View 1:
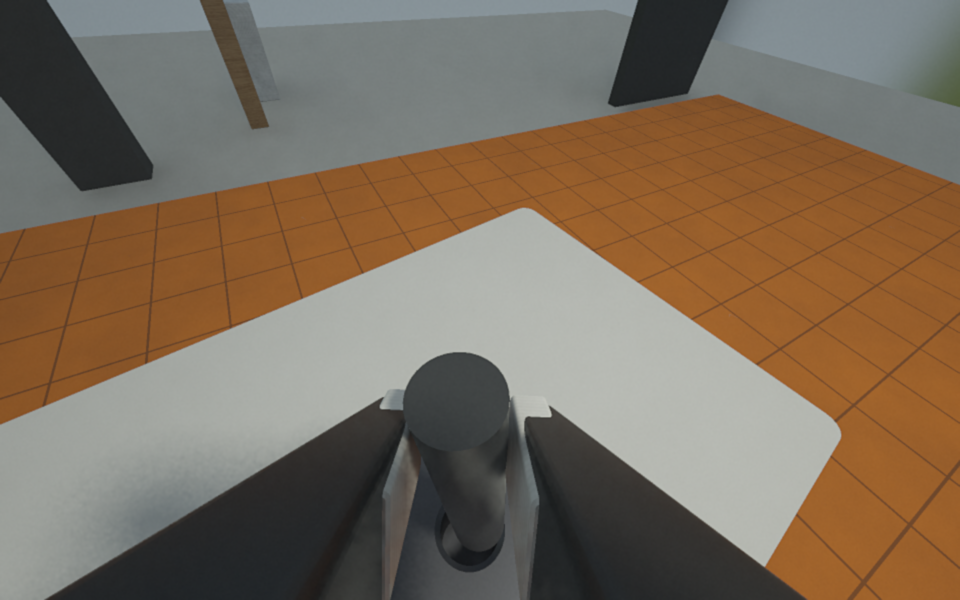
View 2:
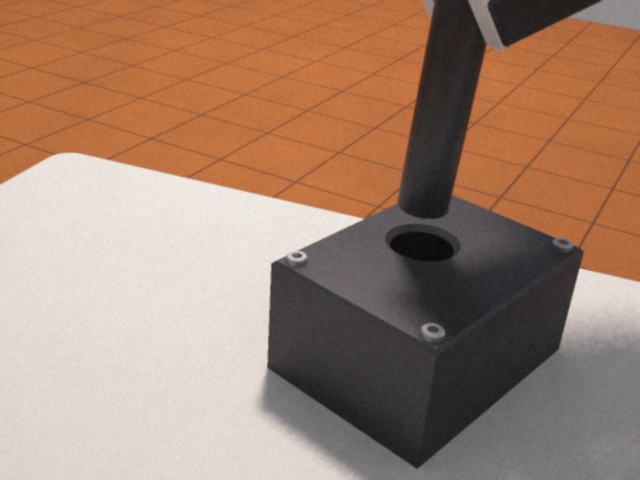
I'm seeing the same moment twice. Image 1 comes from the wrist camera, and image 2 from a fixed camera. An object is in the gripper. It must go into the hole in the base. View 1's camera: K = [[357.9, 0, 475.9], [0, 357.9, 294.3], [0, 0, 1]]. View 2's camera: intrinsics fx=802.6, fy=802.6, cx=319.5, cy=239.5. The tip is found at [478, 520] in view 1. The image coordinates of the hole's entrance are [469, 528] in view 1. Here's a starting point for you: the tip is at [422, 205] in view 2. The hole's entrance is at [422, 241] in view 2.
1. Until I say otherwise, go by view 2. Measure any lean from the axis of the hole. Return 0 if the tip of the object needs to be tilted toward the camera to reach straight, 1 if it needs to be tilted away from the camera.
0
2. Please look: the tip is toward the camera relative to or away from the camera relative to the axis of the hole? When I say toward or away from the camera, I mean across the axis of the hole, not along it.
Away
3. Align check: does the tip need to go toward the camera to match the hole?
Yes
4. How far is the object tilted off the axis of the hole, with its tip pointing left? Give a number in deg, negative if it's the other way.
3.3
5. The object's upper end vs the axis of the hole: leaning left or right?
Right
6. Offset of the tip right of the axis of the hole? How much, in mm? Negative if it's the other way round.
-1.6
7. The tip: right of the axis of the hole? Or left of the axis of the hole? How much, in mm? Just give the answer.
Left, 1.6 mm
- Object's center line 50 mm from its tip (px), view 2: [453, 56]
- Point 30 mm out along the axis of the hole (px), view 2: [434, 157]
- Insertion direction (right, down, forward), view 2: [-0.06, 0.87, 0.49]
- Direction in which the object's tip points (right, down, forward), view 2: [-0.11, 0.82, 0.56]
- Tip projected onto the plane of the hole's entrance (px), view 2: [418, 238]
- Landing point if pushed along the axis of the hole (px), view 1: [476, 528]
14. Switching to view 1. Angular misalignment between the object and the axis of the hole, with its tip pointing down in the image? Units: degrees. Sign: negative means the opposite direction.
0.4
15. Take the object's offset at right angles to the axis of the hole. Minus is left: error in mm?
2.4 mm
